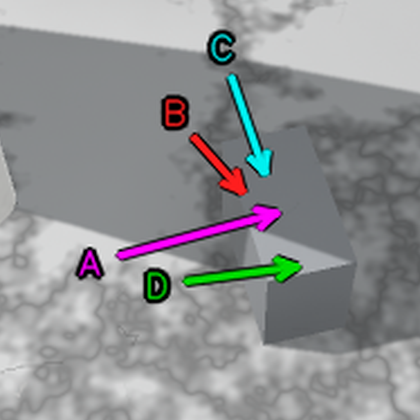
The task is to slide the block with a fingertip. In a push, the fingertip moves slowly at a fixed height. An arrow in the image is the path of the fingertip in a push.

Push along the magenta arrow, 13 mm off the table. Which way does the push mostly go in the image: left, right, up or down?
right

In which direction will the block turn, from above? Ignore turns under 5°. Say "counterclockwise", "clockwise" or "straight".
clockwise
